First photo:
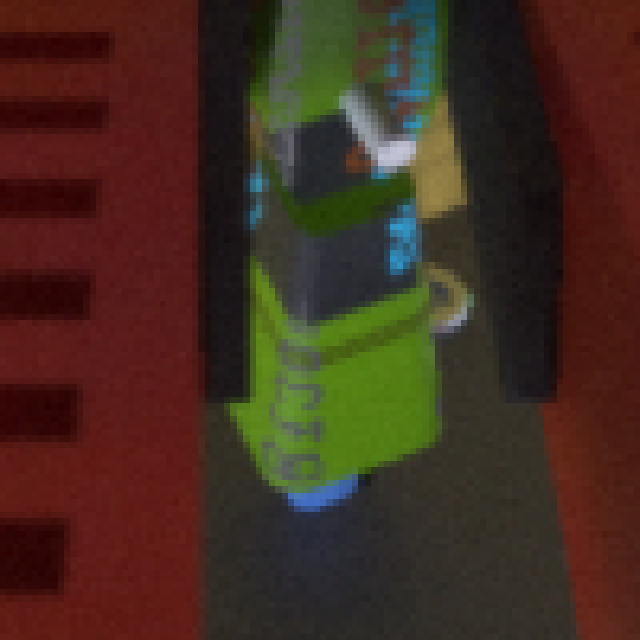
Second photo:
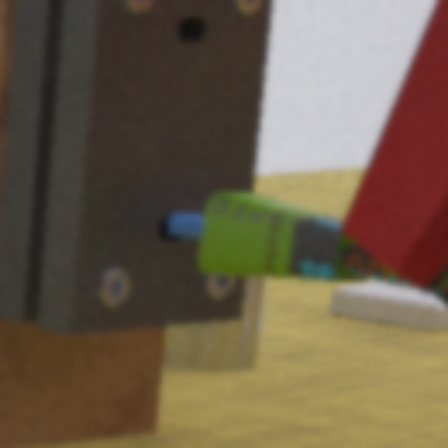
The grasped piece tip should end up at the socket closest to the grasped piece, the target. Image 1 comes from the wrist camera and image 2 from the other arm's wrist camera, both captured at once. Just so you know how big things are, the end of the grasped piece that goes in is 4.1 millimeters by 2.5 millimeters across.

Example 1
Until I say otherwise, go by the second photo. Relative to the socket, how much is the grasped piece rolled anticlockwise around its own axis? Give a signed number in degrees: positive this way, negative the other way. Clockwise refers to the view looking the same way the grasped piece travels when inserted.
-3

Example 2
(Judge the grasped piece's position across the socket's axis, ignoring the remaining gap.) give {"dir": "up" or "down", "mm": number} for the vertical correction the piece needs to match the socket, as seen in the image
{"dir": "down", "mm": 1}

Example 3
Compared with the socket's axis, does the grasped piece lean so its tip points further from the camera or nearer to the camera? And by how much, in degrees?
0°

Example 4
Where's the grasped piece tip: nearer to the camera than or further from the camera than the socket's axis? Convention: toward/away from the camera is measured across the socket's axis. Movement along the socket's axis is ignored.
further

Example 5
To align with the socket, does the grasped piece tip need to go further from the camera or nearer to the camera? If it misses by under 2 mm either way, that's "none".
none
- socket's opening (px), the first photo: [333, 470]
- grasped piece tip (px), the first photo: [322, 483]
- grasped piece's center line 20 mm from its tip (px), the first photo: [333, 248]
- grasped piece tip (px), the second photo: [180, 224]
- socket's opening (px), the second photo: [172, 228]
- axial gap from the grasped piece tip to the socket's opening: 0 mm
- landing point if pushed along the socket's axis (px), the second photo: [179, 224]
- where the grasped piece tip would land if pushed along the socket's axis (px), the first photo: [322, 485]
